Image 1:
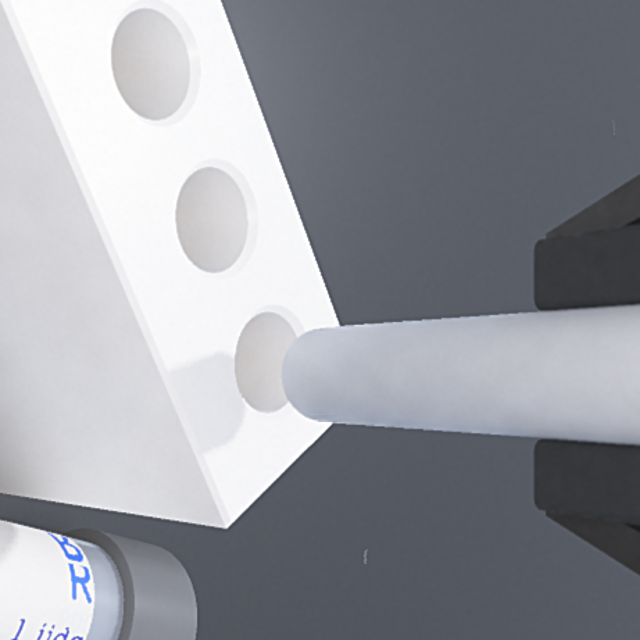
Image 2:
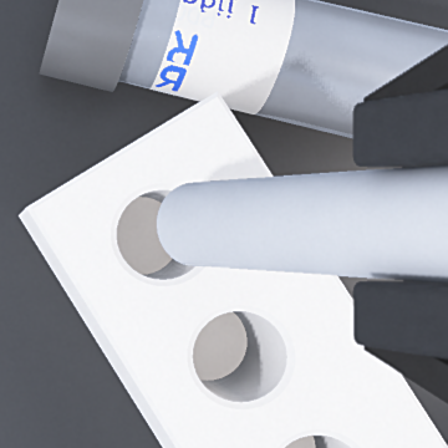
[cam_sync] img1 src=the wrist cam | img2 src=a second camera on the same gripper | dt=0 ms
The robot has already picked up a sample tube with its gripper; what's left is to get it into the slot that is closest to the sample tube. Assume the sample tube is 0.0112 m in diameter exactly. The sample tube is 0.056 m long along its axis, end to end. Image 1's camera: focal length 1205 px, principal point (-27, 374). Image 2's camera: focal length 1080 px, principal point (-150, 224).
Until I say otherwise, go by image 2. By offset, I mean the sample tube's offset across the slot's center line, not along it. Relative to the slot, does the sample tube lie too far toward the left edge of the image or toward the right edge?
It lies too far toward the right edge.
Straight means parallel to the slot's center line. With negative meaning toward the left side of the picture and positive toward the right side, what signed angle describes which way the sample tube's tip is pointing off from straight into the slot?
-21.9°
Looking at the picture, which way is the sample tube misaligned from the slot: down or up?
Up
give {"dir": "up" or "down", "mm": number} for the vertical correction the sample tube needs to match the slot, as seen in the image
{"dir": "down", "mm": 1.4}
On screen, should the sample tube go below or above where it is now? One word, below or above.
below
